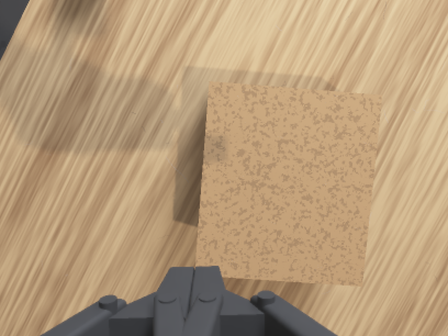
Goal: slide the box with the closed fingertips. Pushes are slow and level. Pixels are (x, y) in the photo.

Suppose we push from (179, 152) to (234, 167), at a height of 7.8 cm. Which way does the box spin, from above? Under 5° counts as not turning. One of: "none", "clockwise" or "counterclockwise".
none
